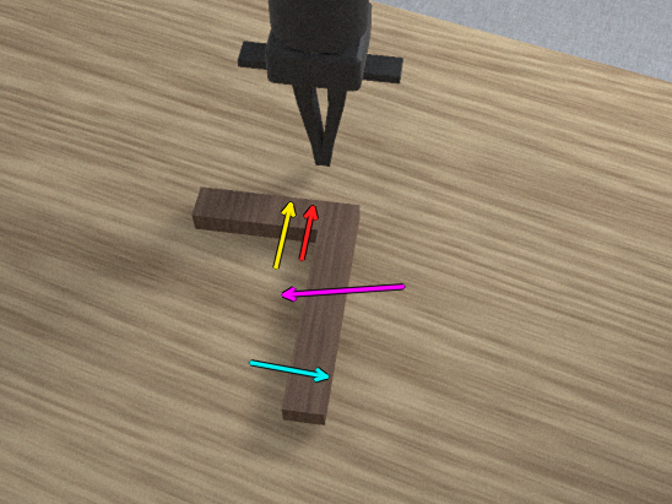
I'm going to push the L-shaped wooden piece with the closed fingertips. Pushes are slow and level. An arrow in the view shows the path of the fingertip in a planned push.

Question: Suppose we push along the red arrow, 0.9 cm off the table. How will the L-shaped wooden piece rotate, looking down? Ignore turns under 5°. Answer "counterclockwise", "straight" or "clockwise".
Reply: straight
